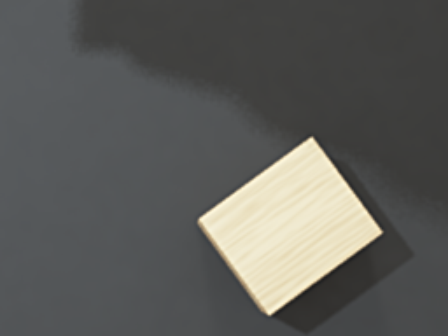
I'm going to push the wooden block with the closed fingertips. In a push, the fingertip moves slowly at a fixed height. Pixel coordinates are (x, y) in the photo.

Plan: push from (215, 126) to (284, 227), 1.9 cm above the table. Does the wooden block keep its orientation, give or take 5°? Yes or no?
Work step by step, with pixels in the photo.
In the photo, it goes mostly down.
The center of mass is at (285, 227).
The push's line passes through the center of mass.
Pushing down, through the center of mass, slides it with almost no turn.
Answer: Yes
